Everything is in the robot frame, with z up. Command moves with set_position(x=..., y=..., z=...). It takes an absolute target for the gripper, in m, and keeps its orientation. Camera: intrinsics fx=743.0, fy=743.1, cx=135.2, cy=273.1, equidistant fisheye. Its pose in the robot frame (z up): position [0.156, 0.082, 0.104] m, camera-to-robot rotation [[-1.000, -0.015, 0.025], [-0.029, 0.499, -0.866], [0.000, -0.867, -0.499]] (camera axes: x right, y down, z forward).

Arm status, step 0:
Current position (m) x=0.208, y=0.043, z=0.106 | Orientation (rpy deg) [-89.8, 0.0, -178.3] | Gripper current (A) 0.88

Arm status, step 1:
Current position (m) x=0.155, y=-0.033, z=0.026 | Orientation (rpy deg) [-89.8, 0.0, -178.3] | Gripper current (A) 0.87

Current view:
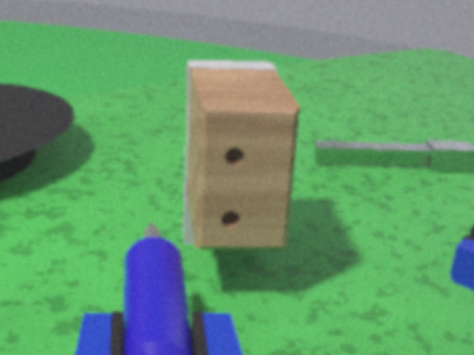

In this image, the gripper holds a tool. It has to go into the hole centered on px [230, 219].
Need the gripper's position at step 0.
x=0.208, y=0.043, z=0.106

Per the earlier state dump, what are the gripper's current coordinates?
x=0.155, y=-0.033, z=0.026

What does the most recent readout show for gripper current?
0.87 A
